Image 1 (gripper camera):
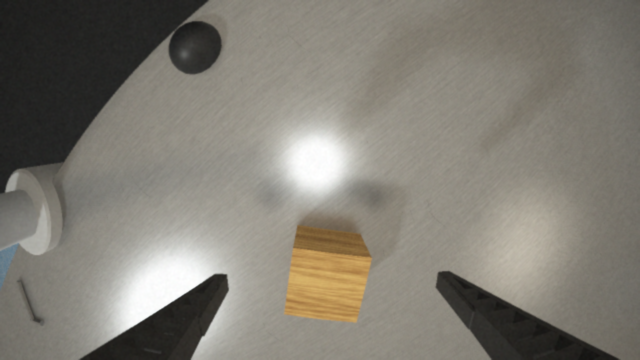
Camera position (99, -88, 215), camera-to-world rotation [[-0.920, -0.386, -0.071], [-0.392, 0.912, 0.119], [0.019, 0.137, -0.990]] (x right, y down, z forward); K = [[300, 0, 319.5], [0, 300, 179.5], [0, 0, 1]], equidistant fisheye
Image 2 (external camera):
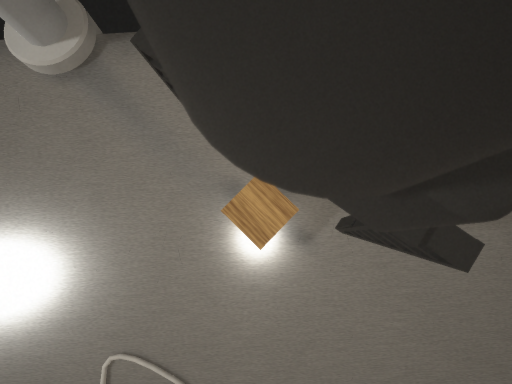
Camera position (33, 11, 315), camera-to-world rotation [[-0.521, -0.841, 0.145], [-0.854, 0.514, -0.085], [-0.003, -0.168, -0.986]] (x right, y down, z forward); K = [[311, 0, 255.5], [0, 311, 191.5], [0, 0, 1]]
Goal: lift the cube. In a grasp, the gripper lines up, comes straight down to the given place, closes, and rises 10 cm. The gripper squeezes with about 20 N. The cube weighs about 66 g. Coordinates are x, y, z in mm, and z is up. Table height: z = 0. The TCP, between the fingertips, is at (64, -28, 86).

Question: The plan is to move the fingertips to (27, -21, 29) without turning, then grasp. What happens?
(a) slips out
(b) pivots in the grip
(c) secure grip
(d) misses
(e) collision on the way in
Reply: e

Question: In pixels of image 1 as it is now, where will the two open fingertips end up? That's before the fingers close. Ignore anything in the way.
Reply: (297, 273) and (443, 268)

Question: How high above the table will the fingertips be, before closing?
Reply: 29 mm
